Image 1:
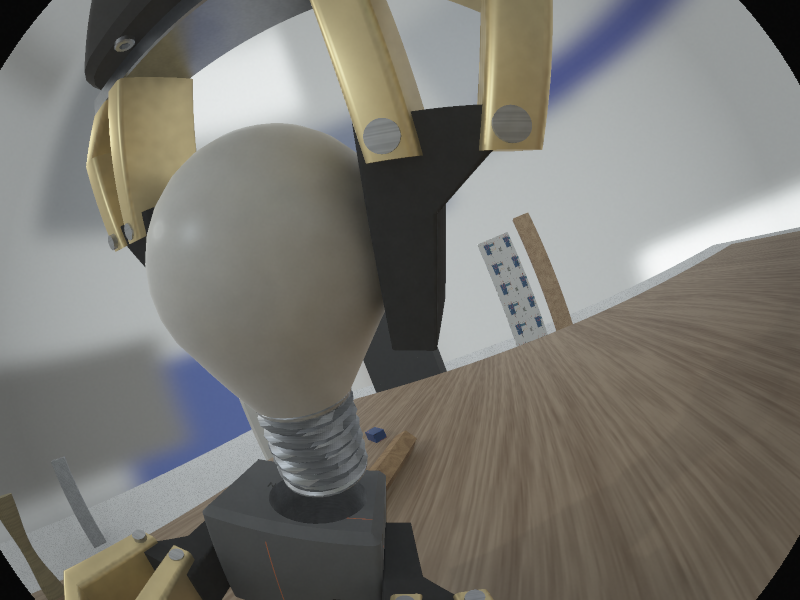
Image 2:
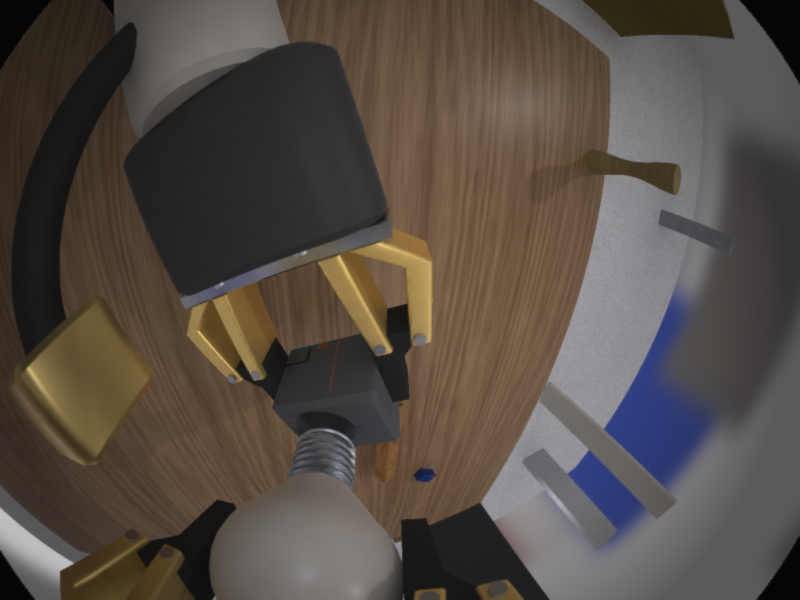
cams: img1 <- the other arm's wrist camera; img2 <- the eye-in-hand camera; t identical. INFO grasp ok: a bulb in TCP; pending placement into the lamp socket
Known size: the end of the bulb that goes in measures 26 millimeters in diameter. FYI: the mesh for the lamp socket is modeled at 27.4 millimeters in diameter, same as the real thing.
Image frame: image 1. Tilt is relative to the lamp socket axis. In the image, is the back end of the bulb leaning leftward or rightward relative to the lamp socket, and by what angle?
Leftward, 11°
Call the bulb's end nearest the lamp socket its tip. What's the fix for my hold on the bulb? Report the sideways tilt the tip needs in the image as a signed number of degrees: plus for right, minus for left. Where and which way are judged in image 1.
-11°
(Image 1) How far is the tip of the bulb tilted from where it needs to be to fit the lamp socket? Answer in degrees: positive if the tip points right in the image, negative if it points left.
+11°
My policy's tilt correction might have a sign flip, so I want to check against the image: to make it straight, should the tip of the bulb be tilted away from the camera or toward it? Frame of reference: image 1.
The tip should be tilted toward the camera.
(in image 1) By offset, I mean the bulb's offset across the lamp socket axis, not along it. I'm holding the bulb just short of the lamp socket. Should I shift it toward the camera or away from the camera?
I should shift it toward the camera.
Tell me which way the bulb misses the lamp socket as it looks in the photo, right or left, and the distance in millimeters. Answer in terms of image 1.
Right, 2.8 millimeters
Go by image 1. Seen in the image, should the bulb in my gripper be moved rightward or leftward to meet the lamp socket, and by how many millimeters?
Leftward, 2.8 mm
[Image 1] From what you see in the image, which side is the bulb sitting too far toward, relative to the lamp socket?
The right
